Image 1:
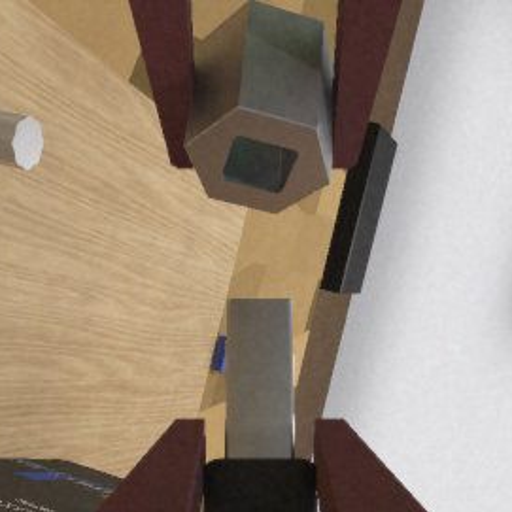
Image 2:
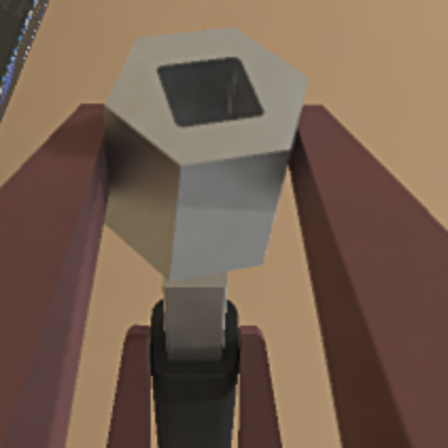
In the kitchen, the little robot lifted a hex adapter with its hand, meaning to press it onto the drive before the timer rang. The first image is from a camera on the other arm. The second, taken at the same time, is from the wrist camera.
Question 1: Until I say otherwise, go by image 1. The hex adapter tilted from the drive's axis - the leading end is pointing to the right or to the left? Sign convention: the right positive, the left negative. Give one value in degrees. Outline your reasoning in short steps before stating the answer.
Leading end at (258, 165)
20 mm back along its center line: (266, 90)
If it were straight, that would be at (258, 84)
The difference has a component of 7.2 px to the right
At about 4.77 px/mm, that's 7.2 / 4.77 = 1.5 mm
Its tail end leans asin(1.5 / 20) = 4° that way, so its leading end points to the left
Final answer: -4
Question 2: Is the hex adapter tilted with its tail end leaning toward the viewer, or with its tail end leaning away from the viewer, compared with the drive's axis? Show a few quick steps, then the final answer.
Leading end at (258, 165)
20 mm back along its center line: (266, 90)
If it were straight, that would be at (258, 84)
The difference has a component of 5.4 px away from the viewer
At about 3.54 px/mm, that's 5.4 / 3.54 = 1.5 mm
Its tail end leans asin(1.5 / 20) = 4° that way, so its leading end points toward the viewer
Final answer: Away
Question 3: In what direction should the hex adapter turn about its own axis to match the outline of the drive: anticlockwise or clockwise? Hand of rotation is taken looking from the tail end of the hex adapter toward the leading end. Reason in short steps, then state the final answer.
Across its leading end, its midline runs from (188, 147) to (326, 183)
Matched to the drive, that would run from (187, 161) to (330, 170)
So it's rolled about 15° anticlockwise
Final answer: Clockwise
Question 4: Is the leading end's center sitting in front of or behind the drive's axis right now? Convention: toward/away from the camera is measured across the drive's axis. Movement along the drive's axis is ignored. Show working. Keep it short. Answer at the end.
Image 1: leading end at (258, 165), drive at (259, 314)
Image 2: leading end at (194, 210), drive at (194, 259)
Let g be the gap along the axis, d the offset away from image 1's camera, and s the offset to the right in image 1
s ≈ 0.0 mm
In image 1 it looks 29.3 mm out along the axis: 0.89 g - 0.46 d = 29.3
In image 2 it looks 8.3 mm out along the axis: 0.52 g + 0.85 d - 0.01 s = 8.3
Solving: g = 28.8 mm, d = -7.9 mm
Final answer: In front
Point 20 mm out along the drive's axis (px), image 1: (259, 227)
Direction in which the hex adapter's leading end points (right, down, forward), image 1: [-0.08, 0.93, -0.37]
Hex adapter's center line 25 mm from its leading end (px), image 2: (207, 103)
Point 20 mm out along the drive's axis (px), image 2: (195, 202)
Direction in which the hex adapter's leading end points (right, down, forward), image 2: [-0.07, 0.67, 0.74]
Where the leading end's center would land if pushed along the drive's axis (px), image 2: (194, 294)
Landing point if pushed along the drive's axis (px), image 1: (259, 294)
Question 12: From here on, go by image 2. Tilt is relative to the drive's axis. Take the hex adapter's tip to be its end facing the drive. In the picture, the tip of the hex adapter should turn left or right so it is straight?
right
